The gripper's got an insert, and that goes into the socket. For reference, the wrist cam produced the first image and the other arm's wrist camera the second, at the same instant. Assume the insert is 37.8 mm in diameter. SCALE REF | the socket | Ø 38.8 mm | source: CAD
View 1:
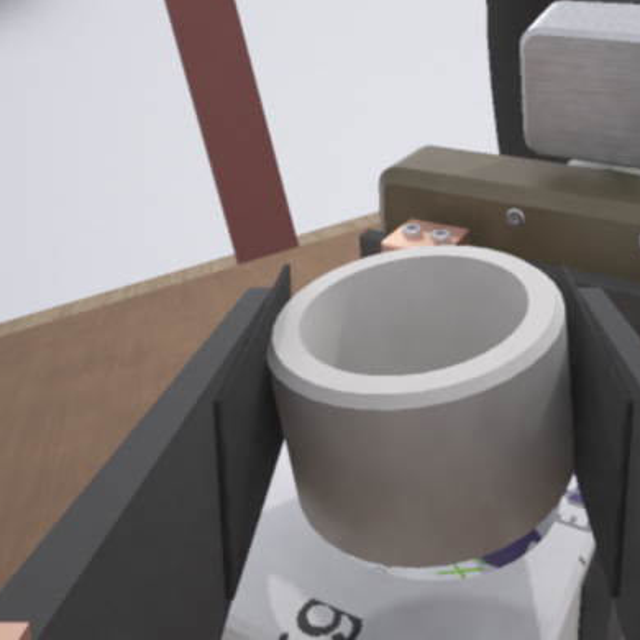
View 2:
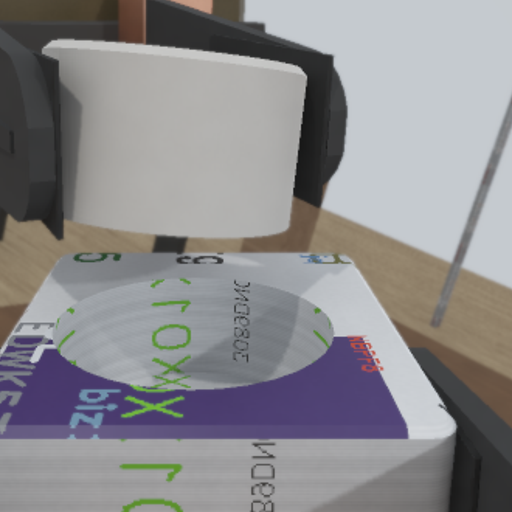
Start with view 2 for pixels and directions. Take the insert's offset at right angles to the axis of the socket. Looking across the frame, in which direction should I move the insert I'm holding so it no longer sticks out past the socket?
To the right.

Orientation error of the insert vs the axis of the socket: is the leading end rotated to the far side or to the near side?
Near side

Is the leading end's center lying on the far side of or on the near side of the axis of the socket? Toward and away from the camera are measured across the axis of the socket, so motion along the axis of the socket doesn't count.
Far side

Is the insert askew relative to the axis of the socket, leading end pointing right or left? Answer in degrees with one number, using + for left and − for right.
6

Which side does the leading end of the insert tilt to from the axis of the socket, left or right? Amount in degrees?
Left, 6°
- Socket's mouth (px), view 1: (435, 480)
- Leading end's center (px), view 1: (435, 453)
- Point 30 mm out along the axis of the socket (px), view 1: (437, 306)
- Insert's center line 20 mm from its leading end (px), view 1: (416, 326)
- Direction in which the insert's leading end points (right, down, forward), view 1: [0.12, 0.94, 0.33]
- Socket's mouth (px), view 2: (193, 323)
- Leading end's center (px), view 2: (162, 211)
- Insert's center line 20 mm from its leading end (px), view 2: (174, 74)
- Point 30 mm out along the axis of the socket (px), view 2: (192, 107)
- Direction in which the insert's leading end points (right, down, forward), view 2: [-0.10, 0.98, 0.15]
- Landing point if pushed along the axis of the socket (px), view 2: (163, 297)
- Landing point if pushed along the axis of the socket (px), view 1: (434, 534)

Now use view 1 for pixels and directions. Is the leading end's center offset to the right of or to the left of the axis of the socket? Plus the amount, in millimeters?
Left, 0.1 mm
